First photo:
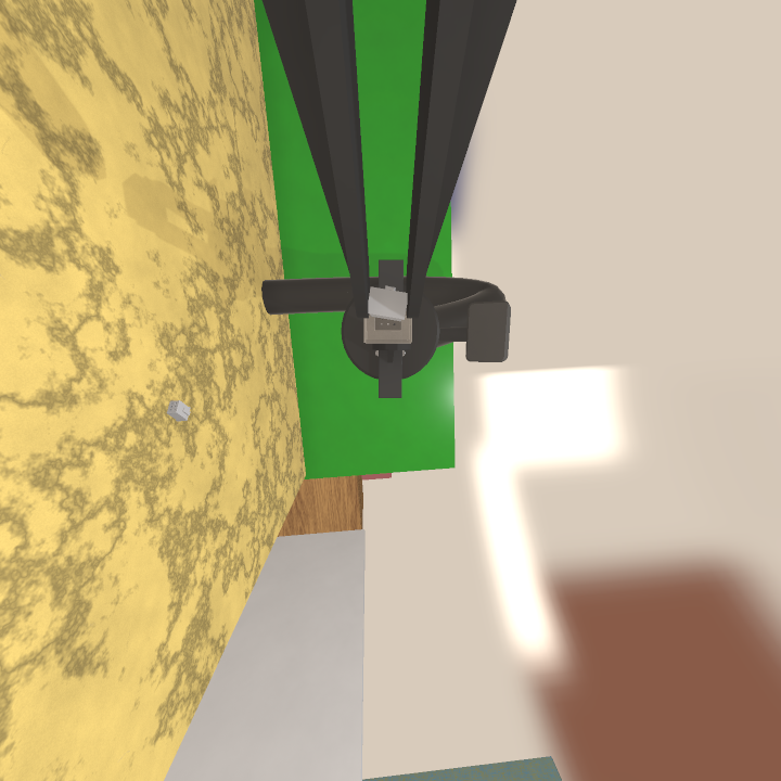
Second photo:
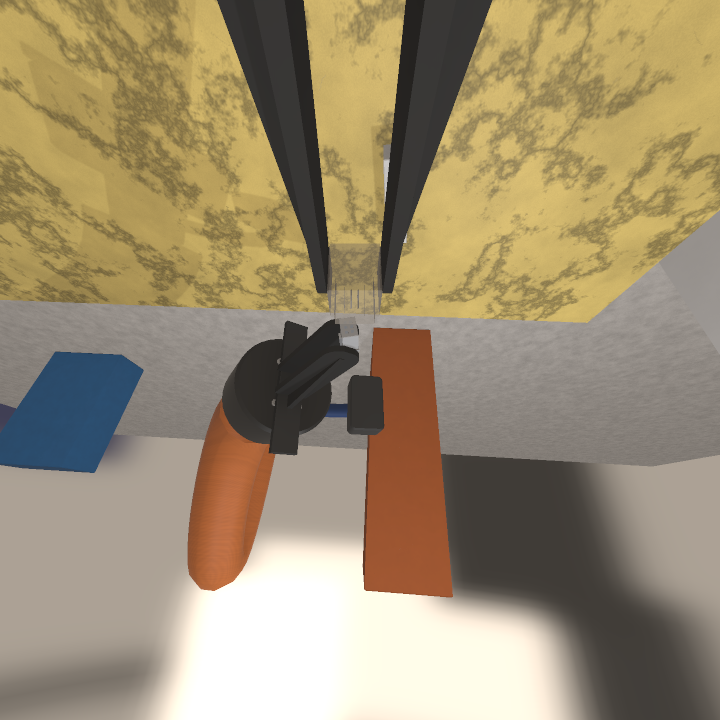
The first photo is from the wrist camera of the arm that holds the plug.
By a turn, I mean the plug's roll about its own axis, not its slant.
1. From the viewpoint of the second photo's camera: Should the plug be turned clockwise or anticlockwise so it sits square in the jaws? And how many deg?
Clockwise, 9°
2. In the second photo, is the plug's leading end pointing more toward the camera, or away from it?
Toward
